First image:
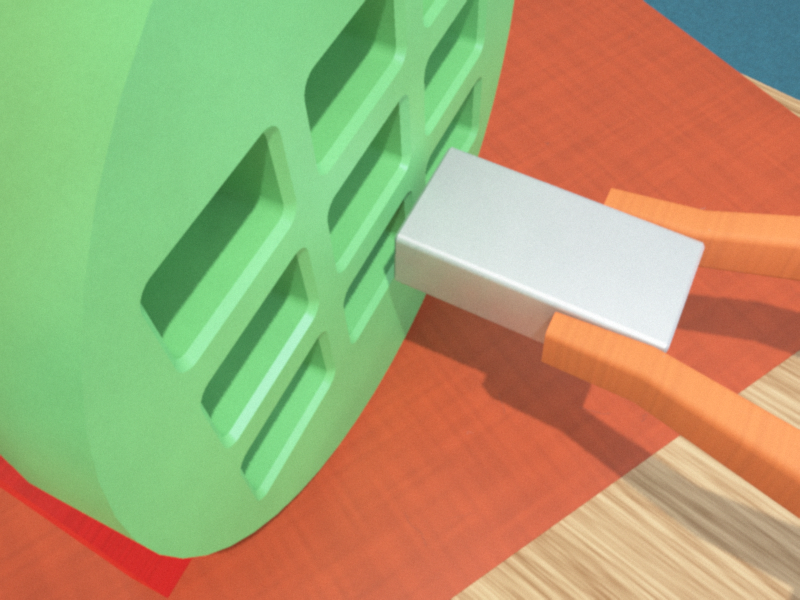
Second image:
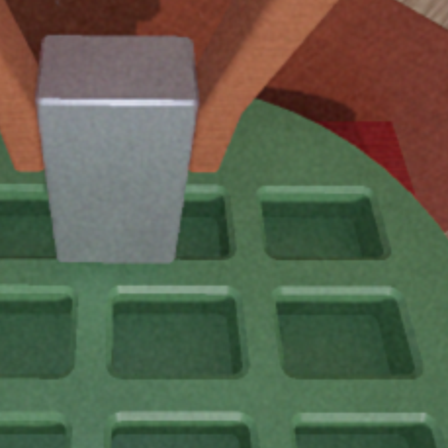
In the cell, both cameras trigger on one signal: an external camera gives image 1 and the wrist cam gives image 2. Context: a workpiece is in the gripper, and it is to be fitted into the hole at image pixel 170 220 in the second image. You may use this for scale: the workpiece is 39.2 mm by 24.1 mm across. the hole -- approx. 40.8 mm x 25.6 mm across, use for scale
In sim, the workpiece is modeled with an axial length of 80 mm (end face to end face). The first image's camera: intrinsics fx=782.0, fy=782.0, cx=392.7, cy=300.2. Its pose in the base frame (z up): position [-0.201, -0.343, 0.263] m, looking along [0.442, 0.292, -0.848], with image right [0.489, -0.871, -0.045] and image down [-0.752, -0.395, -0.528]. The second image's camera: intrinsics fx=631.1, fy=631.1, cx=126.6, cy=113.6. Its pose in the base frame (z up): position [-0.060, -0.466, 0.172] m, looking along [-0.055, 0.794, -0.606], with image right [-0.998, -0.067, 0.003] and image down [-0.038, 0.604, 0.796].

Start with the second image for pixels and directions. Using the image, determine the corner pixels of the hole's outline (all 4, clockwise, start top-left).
(113, 189), (224, 189), (231, 254), (113, 253)
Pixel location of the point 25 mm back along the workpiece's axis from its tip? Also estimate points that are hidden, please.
(116, 191)
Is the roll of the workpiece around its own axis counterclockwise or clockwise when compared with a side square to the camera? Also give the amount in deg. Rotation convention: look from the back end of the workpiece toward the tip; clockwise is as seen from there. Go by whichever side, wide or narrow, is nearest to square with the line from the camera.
0 degrees
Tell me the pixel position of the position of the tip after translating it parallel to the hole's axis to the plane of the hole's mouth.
(116, 237)
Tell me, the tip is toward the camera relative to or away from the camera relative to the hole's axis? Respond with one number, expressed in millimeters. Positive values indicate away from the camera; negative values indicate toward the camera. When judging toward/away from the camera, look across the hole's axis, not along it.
-8.5
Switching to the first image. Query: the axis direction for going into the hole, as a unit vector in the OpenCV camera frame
[-0.89, -0.36, 0.27]
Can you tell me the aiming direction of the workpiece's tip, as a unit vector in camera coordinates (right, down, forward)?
[-0.90, -0.39, 0.22]
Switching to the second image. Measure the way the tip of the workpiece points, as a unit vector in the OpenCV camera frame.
[-0.02, 0.65, 0.76]
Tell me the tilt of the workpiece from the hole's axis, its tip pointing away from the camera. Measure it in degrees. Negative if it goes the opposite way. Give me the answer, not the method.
-4
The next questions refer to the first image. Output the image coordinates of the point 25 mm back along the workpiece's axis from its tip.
(496, 243)
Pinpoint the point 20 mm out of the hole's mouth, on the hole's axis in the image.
(441, 290)
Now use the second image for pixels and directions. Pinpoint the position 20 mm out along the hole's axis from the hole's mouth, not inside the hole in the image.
(175, 192)
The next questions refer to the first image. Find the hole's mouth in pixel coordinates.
(381, 267)
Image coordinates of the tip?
(421, 212)
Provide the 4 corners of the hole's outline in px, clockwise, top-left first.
(409, 193), (411, 243), (354, 341), (346, 296)
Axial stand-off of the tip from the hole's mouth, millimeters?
4.2 mm
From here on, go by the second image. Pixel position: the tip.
(116, 232)
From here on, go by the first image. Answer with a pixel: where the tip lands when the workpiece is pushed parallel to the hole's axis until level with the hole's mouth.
(408, 208)
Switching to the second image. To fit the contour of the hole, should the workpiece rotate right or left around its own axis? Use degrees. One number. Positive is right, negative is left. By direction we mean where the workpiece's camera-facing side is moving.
0
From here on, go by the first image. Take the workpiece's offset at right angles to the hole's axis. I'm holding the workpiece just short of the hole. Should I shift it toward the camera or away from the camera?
I should shift it toward the camera.
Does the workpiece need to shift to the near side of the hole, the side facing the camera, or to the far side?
near
